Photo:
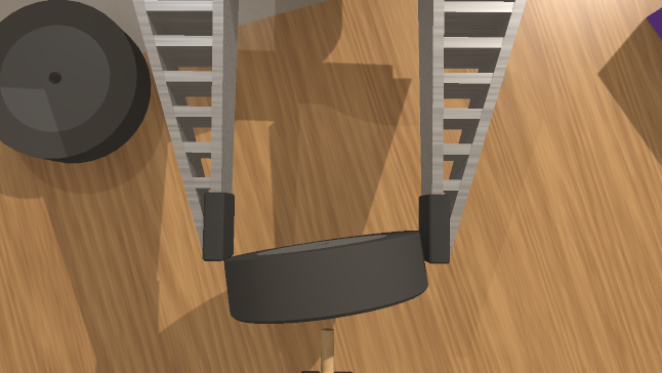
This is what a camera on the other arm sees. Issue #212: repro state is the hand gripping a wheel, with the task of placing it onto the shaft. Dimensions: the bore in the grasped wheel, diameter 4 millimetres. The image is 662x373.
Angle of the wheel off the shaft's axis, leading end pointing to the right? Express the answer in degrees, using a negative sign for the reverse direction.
9
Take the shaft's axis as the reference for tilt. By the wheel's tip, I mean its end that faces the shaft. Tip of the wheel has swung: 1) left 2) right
2
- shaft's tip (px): (327, 329)
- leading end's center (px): (329, 299)
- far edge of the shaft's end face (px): (327, 328)
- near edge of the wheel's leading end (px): (329, 319)
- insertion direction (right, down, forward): [-0.01, 0.99, -0.10]
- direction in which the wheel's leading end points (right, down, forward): [0.14, 0.98, -0.10]
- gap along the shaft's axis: 7.4 mm
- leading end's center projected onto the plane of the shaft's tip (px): (329, 328)
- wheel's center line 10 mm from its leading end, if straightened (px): (330, 260)
